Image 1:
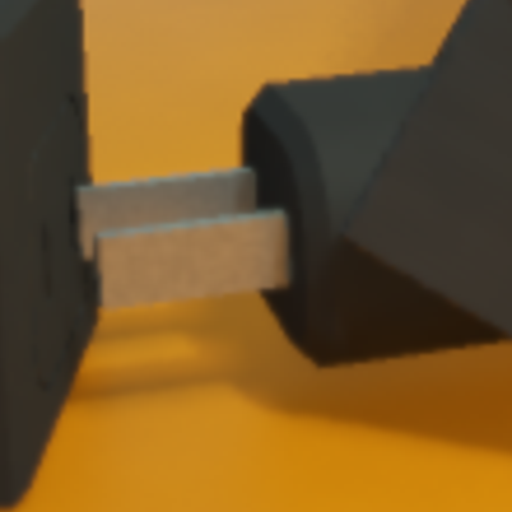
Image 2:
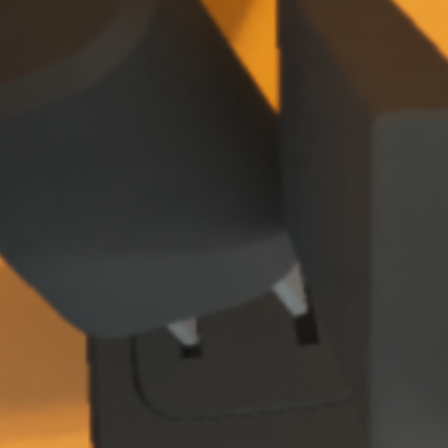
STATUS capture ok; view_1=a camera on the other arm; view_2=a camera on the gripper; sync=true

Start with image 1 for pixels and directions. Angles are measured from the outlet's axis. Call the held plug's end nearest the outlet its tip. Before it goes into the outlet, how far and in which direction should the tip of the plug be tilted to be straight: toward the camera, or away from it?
16° away from the camera
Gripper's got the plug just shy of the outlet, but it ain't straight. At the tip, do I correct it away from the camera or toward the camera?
Away
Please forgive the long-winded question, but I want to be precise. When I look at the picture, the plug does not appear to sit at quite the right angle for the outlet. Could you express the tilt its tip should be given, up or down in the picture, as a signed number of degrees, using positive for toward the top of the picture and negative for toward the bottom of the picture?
+6°
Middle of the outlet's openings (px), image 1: (60, 237)
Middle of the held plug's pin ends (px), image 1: (85, 246)
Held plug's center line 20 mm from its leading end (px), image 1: (309, 218)
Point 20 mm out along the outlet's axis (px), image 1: (291, 233)
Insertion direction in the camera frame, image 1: [-1.00, 0.02, 0.05]
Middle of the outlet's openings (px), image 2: (245, 321)
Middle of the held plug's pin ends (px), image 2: (243, 304)
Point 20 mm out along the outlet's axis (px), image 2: (227, 219)
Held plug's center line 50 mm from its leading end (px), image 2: (22, 40)
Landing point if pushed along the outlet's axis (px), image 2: (244, 314)
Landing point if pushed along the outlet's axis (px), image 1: (60, 246)
